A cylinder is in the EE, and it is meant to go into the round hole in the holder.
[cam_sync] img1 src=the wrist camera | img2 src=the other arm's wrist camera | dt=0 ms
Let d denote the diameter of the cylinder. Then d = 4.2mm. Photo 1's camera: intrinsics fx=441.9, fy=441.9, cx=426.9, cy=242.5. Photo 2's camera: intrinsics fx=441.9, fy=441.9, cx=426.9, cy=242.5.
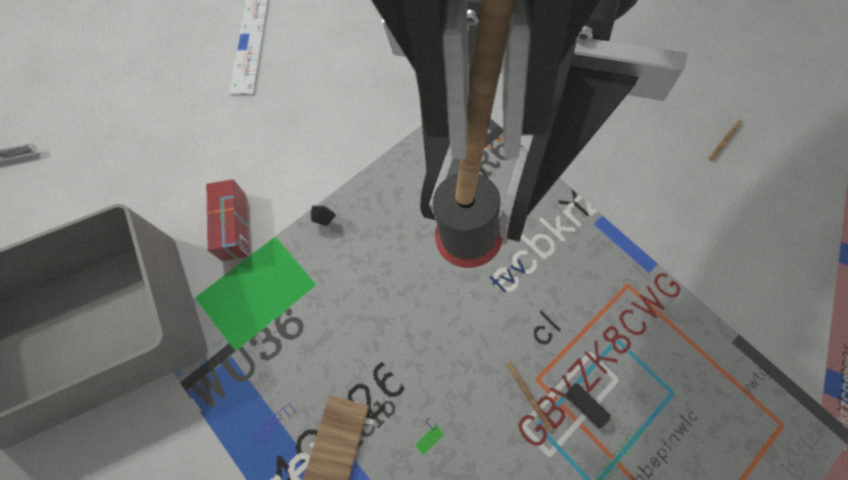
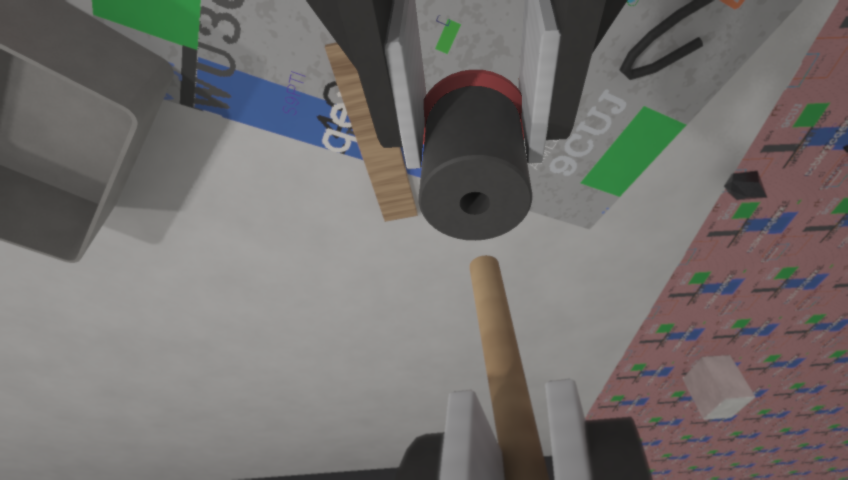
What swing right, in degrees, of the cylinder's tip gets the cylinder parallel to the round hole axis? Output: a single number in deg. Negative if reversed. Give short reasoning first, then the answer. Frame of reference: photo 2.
Tip at (484, 265)
20 mm back along its center line: (510, 399)
If it were straight, that would be at (489, 404)
The difference has a component of 20.6 px right
At about 9.24 px/mm, that's 20.6 / 9.24 = 2.2 mm
Its rear end leans asin(2.2 / 20) = 6° that way, so its tip points left
=> 6

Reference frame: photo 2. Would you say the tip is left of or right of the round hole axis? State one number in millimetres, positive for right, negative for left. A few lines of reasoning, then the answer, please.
Tip at (484, 265), round hole at (474, 203)
Gap along the axis ≈ 9.1 mm
Pushed straight in, it lands at (482, 221)
Its miss has a component of 6.7 px right
Scale that way ≈ 6.6 px/mm
Offset = 6.7 / 6.6 = 1.0 mm
=> 1.0

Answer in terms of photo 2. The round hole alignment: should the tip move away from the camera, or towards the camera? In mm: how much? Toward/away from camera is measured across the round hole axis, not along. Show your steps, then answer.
Photo 2: tip at (484, 265), round hole at (474, 203)
Photo 1: tip at (464, 196), round hole at (466, 200)
Let g be the gap along the axis, d the offset away from photo 2's camera, and s the offset to the right in photo 2
s ≈ 1.0 mm
In photo 2 it looks 8.8 mm out along the axis: 0.67 g + 0.75 d - 0.01 s = 8.8
In photo 1 it looks 0.9 mm out along the axis: 0.47 g - 0.83 d - 0.3 s = 0.9
Solving: g = 9.0 mm, d = 3.7 mm
=> Towards, 3.7 mm

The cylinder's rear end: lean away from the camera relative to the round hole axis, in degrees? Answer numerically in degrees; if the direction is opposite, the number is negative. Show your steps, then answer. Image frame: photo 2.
If it were straight, the cylinder would be seen about 50° from end-on
It's seen about 47° from end-on
Its rear end leans 50 - 47 = 3° towards the camera, so its tip points away from the camera
=> -3

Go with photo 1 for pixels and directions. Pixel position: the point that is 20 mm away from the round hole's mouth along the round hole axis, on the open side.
(463, 155)

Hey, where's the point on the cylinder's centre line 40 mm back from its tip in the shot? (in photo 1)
(488, 59)

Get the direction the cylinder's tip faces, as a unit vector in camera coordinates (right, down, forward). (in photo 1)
[-0.01, 0.40, 0.92]

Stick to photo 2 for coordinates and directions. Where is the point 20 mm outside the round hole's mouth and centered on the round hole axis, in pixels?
(477, 315)

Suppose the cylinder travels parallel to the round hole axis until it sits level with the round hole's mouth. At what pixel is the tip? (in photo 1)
(466, 214)

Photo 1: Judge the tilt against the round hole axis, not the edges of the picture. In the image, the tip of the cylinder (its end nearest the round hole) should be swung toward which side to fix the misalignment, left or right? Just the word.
right
